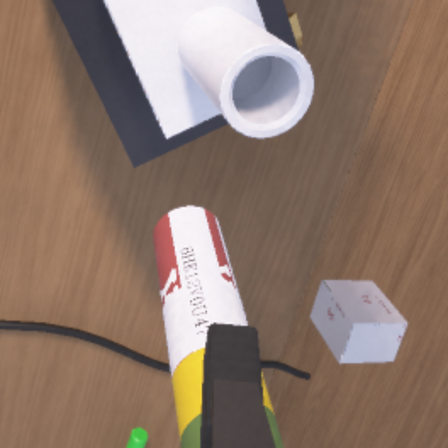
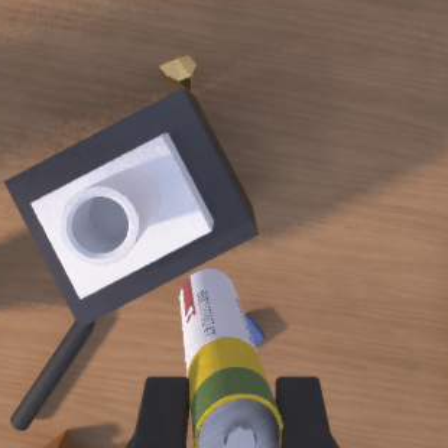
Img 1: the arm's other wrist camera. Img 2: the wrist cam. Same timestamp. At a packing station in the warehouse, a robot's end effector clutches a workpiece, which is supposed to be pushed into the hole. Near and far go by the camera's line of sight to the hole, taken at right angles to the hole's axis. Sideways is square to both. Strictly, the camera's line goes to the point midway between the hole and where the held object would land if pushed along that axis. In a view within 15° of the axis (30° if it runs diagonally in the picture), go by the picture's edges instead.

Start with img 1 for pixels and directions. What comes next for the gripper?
Tilt the workpiece's back end 9° right and 4° closer to the camera, pivoting on its tip. Move the workpiece 40.3 mm right and 17.0 mm closer to the camera. Then push it straight in.
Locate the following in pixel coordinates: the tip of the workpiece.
(186, 232)
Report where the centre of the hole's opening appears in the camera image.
(268, 92)
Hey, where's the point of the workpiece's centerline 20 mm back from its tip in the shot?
(198, 288)
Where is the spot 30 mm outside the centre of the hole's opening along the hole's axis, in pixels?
(315, 135)
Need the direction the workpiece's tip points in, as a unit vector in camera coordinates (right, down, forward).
[-0.20, -0.44, 0.88]
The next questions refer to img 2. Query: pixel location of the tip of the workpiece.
(207, 295)
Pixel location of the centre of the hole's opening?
(99, 226)
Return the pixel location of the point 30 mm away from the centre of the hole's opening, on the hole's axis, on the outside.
(70, 250)
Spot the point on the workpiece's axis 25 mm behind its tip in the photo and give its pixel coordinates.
(216, 334)
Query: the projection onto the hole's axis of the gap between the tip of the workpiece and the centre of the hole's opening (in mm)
7.8
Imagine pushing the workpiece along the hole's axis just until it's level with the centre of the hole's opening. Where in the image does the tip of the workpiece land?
(208, 287)
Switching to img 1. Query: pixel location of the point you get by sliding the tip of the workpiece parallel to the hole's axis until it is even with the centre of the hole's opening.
(180, 217)
